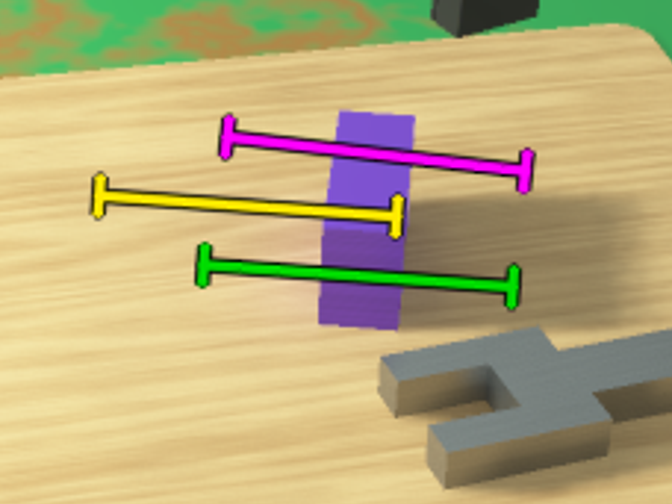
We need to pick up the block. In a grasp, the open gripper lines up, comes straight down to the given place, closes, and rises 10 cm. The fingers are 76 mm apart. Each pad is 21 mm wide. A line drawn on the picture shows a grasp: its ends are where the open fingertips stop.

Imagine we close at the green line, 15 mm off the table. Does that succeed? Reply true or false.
true
